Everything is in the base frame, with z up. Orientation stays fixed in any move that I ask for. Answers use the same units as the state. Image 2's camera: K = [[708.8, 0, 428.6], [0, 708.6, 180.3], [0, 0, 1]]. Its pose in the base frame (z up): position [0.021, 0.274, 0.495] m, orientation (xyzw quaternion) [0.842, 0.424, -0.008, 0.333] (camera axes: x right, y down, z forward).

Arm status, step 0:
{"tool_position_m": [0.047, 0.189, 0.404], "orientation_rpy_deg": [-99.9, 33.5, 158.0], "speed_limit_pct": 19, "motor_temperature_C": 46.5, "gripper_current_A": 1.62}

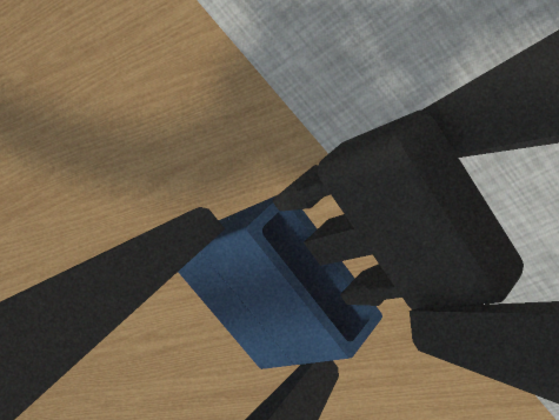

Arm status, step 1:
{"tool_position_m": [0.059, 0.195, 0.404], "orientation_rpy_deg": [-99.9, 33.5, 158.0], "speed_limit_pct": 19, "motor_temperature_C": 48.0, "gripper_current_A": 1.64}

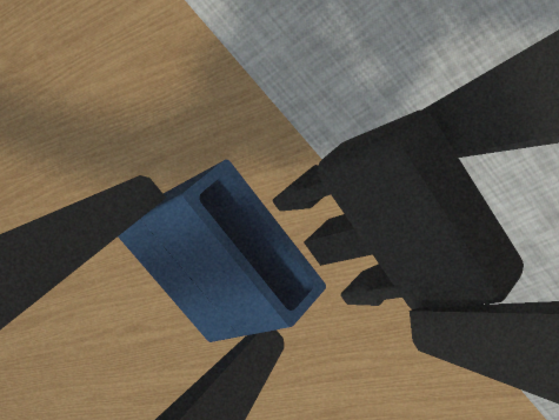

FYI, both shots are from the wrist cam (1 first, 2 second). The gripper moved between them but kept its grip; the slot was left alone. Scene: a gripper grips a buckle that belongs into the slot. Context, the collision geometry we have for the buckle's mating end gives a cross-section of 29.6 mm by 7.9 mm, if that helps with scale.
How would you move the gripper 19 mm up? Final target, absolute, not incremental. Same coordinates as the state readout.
[0.059, 0.195, 0.423]
